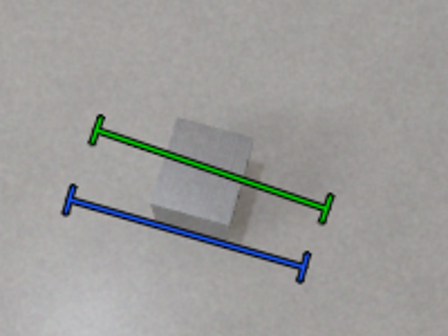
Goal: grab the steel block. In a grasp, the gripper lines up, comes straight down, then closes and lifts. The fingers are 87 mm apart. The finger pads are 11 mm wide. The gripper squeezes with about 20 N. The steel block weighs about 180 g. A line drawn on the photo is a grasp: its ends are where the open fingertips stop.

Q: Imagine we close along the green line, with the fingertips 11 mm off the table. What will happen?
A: It's held firmly, and lifts cleanly.
